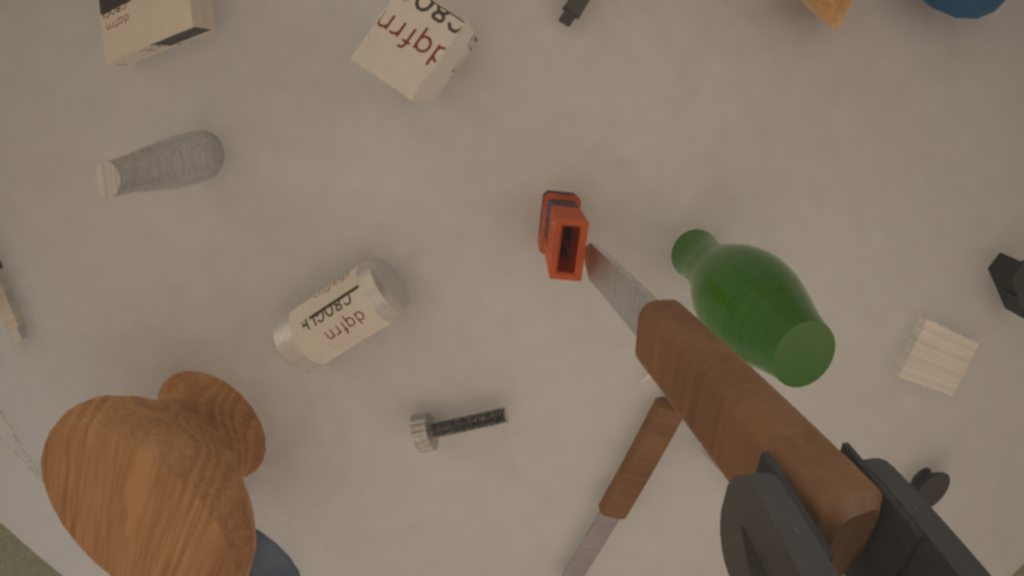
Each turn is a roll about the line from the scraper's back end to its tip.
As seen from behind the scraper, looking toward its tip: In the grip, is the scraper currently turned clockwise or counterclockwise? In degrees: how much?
0.0 degrees
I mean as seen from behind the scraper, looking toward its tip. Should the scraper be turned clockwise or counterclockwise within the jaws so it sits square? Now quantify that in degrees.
0.0 degrees
